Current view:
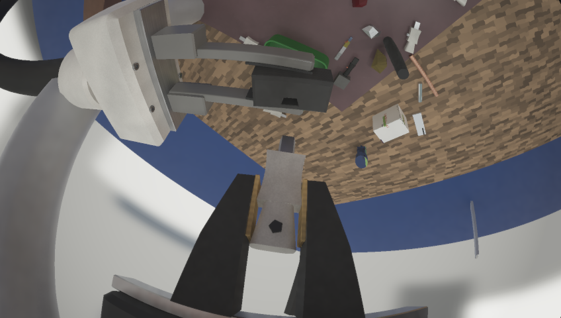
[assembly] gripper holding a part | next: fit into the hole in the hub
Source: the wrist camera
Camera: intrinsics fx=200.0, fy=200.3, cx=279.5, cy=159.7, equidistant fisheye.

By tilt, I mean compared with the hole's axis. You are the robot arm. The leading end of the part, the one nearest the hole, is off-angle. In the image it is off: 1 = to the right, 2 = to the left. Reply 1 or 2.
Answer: 1
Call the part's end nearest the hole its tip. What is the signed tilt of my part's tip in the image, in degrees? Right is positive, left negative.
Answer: 2°
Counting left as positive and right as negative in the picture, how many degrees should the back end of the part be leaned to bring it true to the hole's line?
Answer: -2°
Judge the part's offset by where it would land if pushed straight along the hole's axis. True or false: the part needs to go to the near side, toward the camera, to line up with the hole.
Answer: True
